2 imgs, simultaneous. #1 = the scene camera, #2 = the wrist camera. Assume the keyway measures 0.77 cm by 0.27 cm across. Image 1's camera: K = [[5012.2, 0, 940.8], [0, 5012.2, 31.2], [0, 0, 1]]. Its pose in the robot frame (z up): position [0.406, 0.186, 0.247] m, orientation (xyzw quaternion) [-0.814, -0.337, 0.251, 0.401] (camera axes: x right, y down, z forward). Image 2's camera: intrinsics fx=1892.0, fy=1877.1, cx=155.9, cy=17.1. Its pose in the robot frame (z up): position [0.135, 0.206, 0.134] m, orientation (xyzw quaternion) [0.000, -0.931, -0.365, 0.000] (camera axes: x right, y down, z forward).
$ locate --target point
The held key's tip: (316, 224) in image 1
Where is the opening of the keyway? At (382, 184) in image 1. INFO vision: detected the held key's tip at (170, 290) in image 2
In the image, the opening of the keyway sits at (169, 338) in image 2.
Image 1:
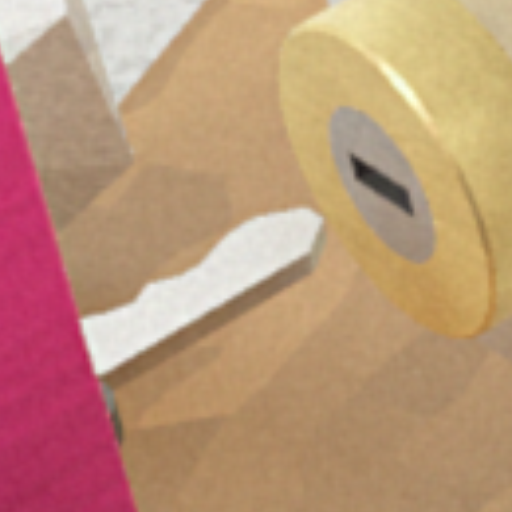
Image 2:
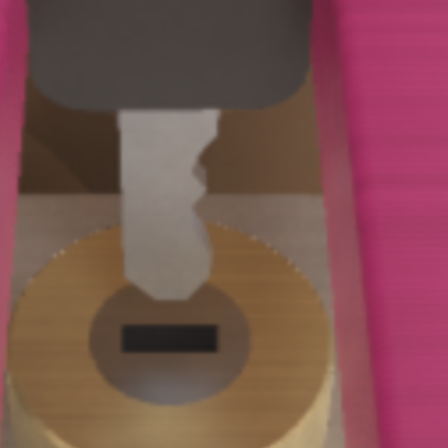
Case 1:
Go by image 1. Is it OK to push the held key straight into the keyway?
Yes. It's lined up and straight, so slide it straight in.
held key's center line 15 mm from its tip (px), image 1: (147, 323)
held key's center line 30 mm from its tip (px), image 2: (169, 9)
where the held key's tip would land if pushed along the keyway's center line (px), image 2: (170, 337)
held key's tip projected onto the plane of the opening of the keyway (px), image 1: (382, 186)
